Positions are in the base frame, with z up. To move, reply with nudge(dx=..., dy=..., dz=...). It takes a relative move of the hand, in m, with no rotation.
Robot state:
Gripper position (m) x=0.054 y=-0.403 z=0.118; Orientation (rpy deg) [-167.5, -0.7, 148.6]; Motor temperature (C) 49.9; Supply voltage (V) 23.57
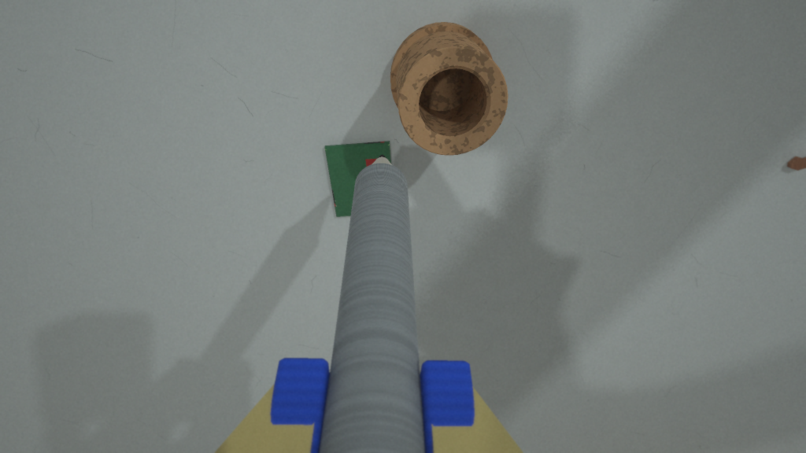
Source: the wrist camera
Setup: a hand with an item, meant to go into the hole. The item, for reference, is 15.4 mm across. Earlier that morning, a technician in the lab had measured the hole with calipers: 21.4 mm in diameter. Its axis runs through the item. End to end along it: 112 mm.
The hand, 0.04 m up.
nudge(dx=0.000, dy=0.000, dz=0.040)
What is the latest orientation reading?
[-167.5, -0.7, 148.6]
